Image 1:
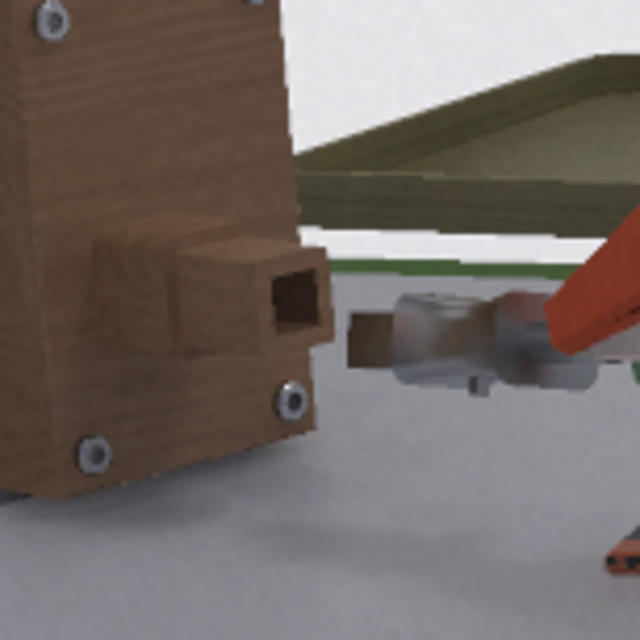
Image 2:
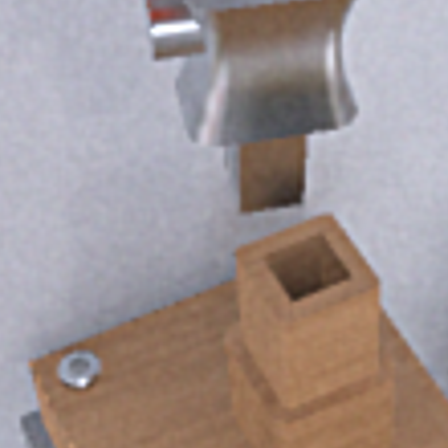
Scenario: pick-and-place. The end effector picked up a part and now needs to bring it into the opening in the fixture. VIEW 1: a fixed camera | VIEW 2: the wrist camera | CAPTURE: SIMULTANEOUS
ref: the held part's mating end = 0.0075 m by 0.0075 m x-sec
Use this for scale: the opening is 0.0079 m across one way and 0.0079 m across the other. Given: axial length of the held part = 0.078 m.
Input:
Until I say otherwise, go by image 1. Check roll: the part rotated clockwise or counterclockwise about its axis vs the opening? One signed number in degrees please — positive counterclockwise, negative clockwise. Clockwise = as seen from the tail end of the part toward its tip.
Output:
-15
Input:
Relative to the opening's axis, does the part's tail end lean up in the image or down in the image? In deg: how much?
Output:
Up, 6°
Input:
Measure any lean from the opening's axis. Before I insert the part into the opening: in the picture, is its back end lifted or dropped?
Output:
Lifted
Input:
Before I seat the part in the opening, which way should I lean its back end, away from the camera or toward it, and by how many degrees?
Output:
Away from the camera, by 2 degrees.
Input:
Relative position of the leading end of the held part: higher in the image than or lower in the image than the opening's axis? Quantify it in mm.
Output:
Lower, 4 mm
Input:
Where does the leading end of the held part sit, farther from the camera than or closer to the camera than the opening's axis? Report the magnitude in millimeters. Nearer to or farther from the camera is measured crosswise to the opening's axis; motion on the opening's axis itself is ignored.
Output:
Farther, 4 mm
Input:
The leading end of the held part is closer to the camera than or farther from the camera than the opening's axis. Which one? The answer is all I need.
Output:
Farther
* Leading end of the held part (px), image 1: [368, 341]
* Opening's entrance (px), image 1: [295, 302]
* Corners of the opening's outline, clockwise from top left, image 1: [270, 278], [315, 267], [320, 325], [275, 337]
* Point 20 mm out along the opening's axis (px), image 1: [397, 316]
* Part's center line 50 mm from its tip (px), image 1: [629, 340]
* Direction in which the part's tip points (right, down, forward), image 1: [-0.72, -0.03, 0.70]
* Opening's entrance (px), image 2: [307, 267]
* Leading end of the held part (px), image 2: [264, 185]
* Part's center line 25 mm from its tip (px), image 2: [268, 31]
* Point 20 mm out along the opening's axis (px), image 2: [303, 146]
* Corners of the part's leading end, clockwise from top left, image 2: [225, 165], [289, 155], [303, 206], [238, 216]
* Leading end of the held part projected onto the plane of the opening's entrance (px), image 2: [267, 248]
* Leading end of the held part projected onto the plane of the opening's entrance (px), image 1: [313, 333]
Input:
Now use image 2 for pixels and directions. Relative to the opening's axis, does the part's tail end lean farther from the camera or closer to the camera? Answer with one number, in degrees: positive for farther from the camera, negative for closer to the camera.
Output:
-5
